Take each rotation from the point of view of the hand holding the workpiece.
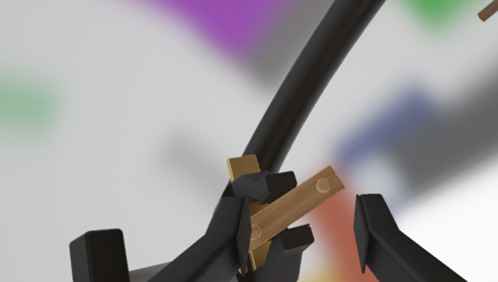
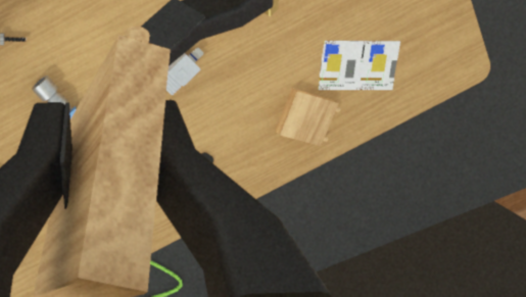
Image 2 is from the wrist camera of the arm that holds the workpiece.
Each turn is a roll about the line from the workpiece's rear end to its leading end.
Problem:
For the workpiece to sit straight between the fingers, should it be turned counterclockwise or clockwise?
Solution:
counterclockwise

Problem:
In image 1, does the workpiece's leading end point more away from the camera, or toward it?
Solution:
toward

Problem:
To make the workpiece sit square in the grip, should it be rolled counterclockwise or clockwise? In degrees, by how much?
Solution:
counterclockwise, 16.5°
